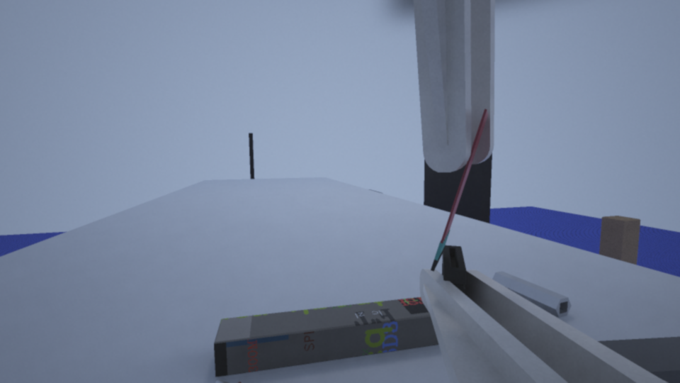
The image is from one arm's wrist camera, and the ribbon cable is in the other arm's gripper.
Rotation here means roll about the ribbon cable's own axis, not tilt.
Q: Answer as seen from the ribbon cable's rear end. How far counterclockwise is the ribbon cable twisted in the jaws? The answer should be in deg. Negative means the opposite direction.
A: 13

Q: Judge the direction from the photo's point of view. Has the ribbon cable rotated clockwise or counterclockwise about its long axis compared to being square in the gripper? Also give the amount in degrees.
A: 13 deg counterclockwise

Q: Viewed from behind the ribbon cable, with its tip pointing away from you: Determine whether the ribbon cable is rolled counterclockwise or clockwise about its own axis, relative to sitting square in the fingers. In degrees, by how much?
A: 13 deg counterclockwise

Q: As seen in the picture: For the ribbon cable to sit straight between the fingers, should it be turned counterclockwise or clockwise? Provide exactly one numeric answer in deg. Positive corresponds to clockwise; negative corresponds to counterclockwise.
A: 13
